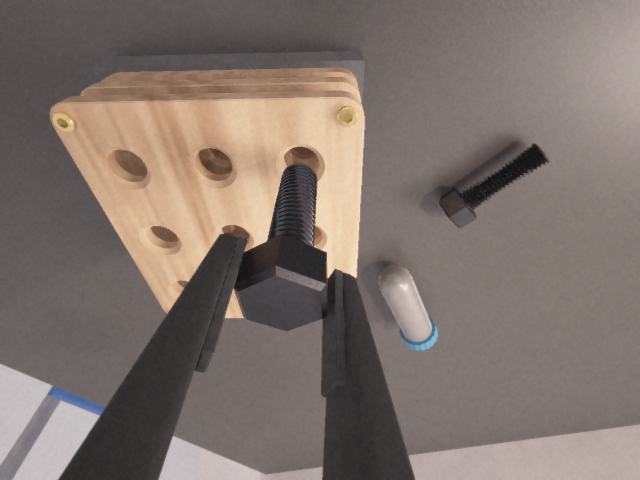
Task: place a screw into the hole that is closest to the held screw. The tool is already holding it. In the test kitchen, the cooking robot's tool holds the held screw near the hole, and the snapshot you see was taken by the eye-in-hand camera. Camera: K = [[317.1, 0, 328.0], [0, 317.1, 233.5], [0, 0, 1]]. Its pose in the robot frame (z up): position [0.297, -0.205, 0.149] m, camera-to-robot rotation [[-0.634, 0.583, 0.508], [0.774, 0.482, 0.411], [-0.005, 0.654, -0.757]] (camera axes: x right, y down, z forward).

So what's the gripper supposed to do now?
It's lined up and straight, so slide it straight in.
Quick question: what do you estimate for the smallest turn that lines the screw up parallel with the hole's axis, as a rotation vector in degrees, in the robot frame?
[0, 0, 0]
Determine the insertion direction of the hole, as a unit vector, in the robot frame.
[0.00, 0.00, -1.00]
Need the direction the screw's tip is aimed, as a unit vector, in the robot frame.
[0.00, 0.00, -1.00]
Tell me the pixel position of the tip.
(299, 178)
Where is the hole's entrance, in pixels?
(300, 166)
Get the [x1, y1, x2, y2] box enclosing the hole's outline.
[281, 149, 319, 182]
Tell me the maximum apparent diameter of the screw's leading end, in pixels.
35 px
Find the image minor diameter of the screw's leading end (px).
30 px
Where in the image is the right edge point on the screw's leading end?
(317, 181)
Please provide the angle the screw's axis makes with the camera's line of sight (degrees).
31°
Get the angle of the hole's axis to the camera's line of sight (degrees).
29°
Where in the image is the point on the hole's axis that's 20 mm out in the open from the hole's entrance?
(295, 199)
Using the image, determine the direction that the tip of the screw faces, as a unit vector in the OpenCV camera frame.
[0.00, -0.65, 0.76]
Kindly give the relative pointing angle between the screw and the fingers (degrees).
0°
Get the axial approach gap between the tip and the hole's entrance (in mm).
7.8 mm
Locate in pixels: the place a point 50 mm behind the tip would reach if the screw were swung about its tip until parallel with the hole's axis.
(282, 303)
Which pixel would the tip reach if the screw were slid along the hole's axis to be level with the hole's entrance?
(301, 166)
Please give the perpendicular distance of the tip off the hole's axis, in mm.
0.3 mm
